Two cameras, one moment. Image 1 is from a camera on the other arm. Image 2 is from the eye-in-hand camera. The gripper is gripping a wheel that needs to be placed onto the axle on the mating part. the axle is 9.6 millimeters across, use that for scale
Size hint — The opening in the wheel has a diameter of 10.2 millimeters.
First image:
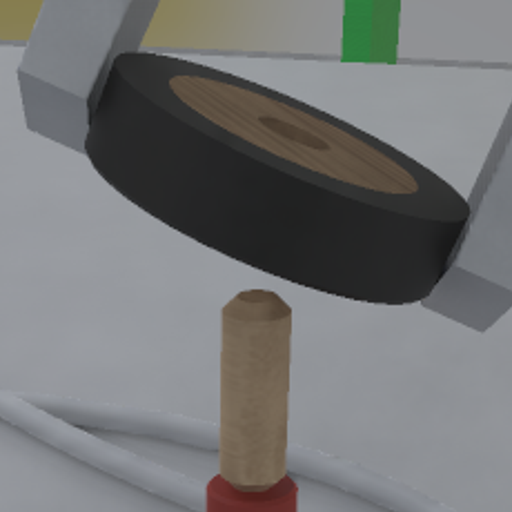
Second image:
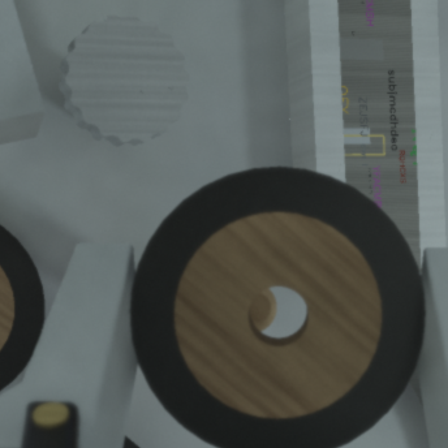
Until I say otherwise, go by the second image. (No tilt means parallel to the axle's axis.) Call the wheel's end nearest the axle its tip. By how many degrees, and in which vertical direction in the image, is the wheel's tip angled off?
5.8° up
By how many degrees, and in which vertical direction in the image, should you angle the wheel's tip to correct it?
5.8° down
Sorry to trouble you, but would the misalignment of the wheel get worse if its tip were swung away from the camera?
Yes
